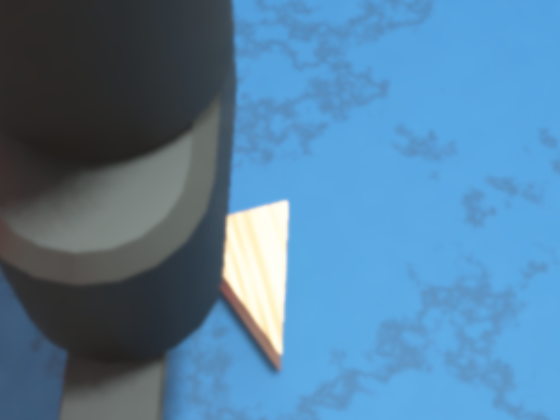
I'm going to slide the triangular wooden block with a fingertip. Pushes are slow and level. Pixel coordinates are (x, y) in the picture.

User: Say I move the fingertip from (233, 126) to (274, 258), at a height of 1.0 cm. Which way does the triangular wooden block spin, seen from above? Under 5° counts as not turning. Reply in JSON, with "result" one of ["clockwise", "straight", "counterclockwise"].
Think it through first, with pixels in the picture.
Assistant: In the picture, it goes mostly down.
The center of mass is at (252, 269).
The push's line passes right of the center of mass.
Pushing down, right of the center of mass, turns it clockwise.
Answer: {"result": "clockwise"}
